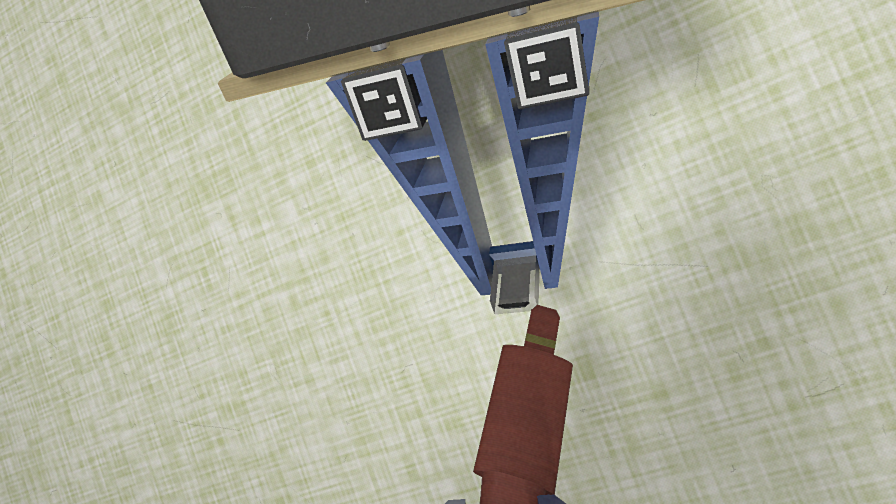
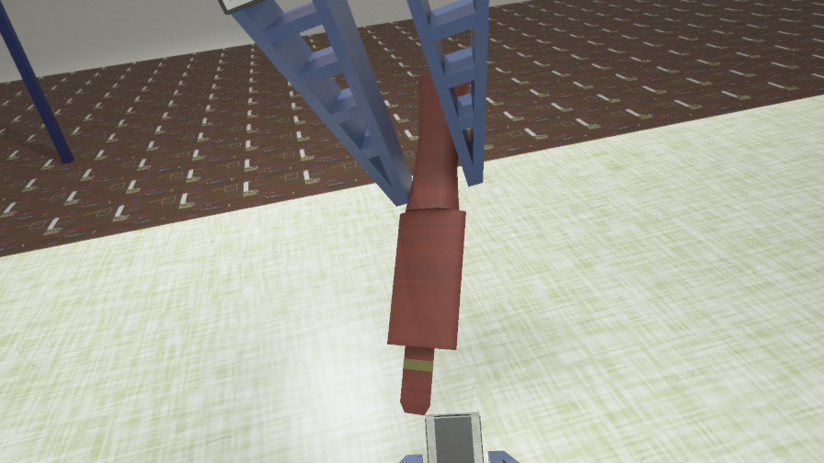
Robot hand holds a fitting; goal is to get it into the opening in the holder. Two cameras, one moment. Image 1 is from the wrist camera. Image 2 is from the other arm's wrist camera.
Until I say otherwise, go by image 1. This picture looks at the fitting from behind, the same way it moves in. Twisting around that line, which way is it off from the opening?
Clockwise.
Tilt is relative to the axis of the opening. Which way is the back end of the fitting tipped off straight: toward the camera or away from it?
The back end is tipped away from the camera.
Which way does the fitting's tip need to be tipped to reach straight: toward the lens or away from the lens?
Away from the lens, by 6°.
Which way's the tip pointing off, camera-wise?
Toward the camera.
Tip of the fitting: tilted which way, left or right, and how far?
7° to the right
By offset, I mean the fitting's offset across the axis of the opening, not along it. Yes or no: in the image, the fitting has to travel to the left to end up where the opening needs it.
Yes
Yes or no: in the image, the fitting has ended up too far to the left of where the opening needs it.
No
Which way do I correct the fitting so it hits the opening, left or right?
left
